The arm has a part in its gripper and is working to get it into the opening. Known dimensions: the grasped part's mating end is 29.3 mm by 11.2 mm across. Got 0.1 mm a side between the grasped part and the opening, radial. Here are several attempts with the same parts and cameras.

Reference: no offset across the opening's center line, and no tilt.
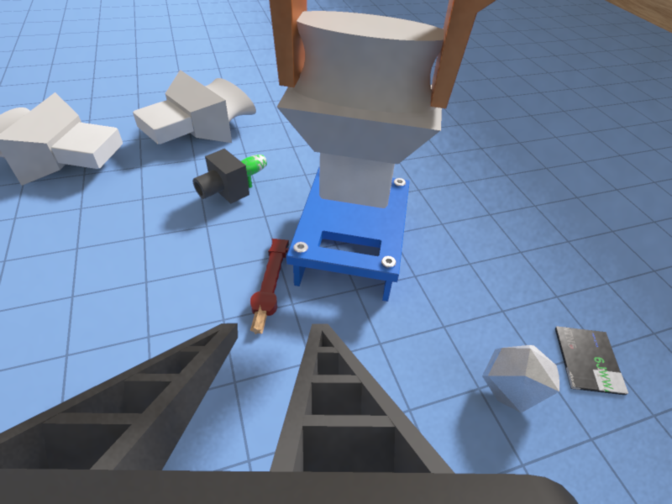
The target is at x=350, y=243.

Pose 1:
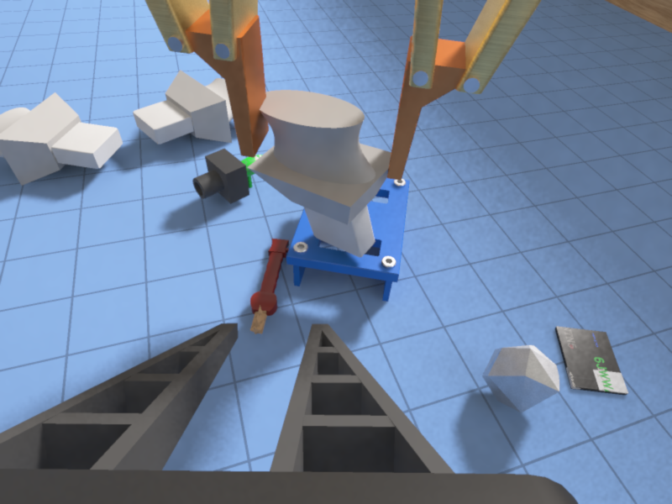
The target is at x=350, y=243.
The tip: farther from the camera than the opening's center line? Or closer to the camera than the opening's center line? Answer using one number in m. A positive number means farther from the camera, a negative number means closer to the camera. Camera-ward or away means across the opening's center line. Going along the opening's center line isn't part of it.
-0.0021
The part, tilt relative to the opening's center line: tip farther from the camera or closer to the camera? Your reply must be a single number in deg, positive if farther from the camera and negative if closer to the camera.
+2
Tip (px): x=344, y=239
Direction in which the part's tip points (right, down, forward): [0.20, 0.65, 0.73]

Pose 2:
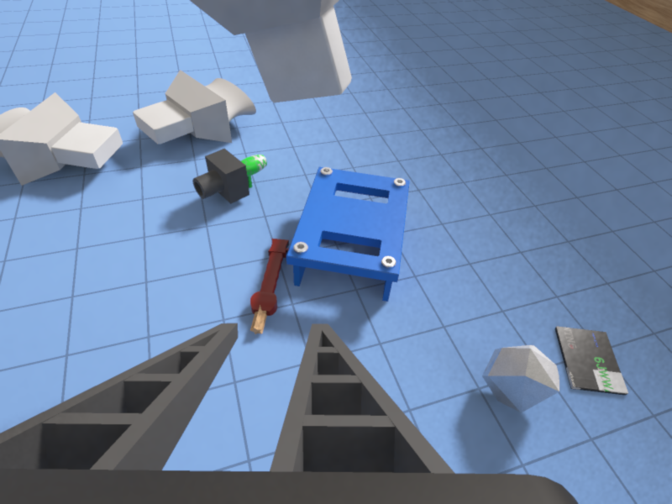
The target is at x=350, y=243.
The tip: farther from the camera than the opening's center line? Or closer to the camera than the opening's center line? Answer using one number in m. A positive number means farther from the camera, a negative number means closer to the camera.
+0.0035
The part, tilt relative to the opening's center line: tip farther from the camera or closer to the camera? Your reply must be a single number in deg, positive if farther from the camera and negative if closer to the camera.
-6
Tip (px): x=311, y=92
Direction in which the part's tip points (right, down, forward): [0.26, 0.73, 0.64]

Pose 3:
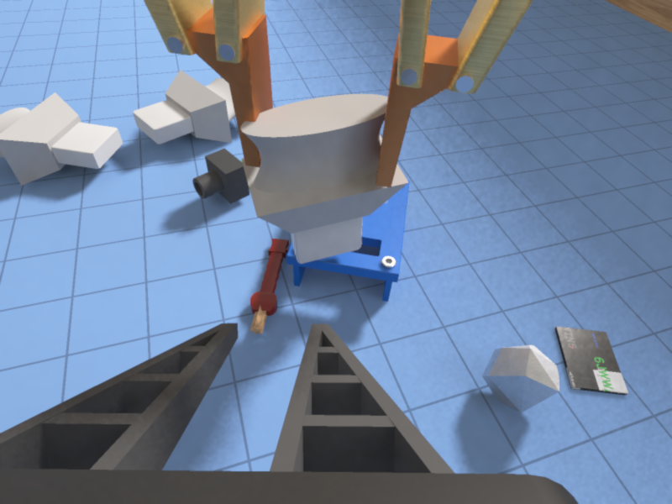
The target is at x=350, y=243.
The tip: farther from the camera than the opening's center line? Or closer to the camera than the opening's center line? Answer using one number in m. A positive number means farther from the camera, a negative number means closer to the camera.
-0.0108
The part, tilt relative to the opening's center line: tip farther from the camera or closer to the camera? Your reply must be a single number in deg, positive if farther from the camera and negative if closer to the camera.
+5
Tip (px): x=326, y=247
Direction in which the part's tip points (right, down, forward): [0.00, 0.61, 0.79]

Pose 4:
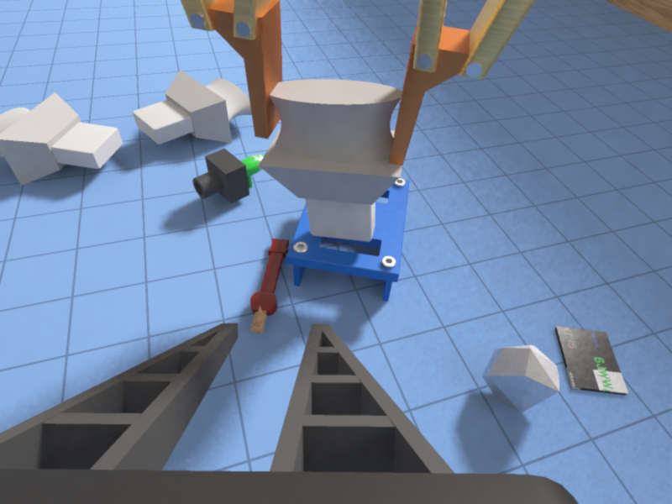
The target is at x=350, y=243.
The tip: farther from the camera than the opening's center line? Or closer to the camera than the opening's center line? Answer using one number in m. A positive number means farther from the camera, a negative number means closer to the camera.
+0.0028
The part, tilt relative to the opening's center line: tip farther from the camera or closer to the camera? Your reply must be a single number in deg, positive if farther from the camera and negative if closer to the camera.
0
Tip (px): x=343, y=230
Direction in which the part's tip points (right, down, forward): [0.05, 0.69, 0.72]

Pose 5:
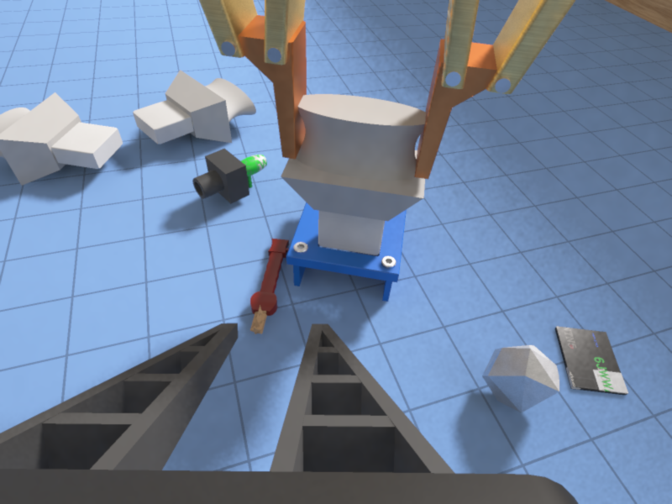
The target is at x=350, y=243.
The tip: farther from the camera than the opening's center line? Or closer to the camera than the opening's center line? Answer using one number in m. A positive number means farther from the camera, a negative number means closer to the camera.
0.0000
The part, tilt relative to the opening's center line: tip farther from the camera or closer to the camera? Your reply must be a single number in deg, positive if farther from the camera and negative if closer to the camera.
0
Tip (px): x=350, y=242
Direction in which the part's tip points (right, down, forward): [-0.06, 0.68, 0.73]

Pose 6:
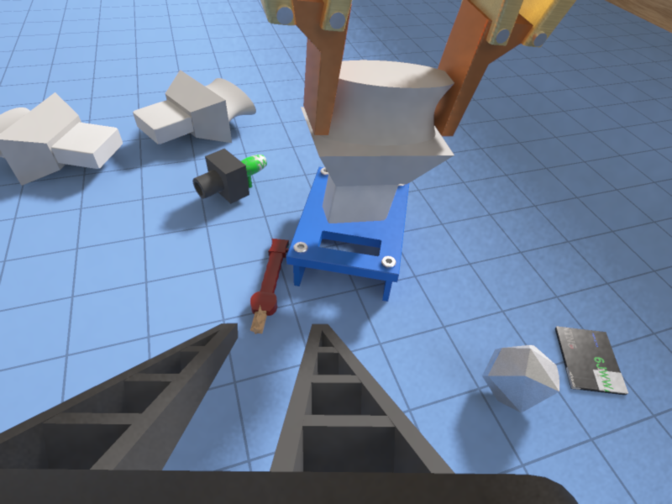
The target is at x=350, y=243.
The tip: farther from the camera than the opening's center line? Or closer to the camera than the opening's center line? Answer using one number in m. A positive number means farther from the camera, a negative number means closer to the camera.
+0.0076
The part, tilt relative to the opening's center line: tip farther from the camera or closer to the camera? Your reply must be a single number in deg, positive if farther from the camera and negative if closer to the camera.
+1
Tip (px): x=354, y=214
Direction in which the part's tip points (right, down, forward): [-0.19, 0.65, 0.74]

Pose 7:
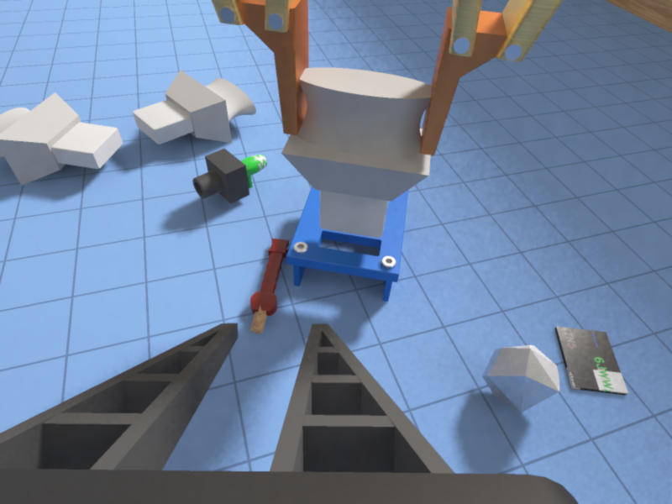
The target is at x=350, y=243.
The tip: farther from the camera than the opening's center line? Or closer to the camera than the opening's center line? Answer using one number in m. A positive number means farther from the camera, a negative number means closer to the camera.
+0.0022
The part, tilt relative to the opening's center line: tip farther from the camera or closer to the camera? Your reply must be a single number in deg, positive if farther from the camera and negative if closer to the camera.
0
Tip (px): x=352, y=225
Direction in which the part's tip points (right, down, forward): [-0.06, 0.68, 0.73]
